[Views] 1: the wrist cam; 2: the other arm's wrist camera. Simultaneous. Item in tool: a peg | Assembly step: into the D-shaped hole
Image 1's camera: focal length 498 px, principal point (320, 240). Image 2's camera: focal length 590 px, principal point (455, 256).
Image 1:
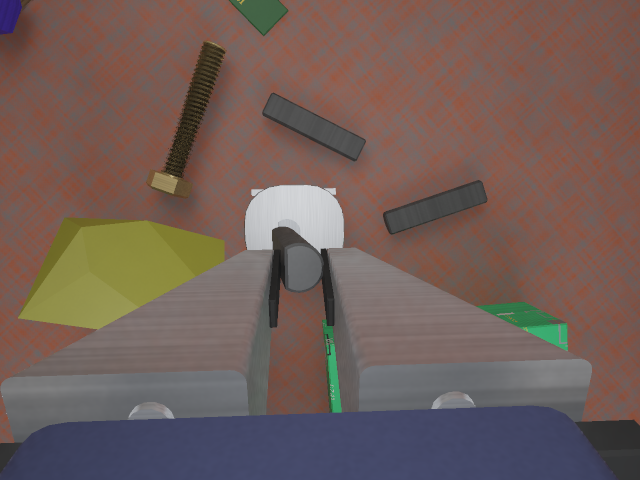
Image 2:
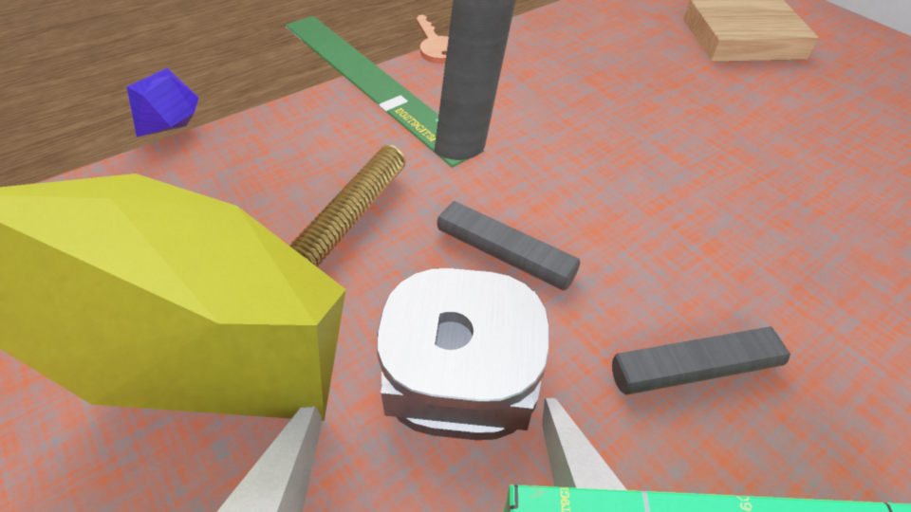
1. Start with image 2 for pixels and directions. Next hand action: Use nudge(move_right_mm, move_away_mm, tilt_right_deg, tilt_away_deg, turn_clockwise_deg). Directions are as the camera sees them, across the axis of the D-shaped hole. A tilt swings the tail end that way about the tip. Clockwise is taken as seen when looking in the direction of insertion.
nudge(-0.1, -1.4, -6, 1, 0)
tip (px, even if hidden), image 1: (282, 244)
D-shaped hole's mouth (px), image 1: (286, 232)
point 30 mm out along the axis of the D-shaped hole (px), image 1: (285, 238)
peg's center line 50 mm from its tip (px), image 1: (298, 267)
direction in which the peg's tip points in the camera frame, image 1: [-0.15, -0.10, 0.98]
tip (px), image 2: (454, 141)
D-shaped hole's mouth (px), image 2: (450, 330)
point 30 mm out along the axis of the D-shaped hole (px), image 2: (451, 258)
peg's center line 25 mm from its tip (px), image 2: (473, 21)
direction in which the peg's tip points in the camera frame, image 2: [-0.13, 0.64, 0.76]
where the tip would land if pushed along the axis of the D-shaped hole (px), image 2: (451, 325)
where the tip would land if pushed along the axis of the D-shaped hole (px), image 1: (286, 229)
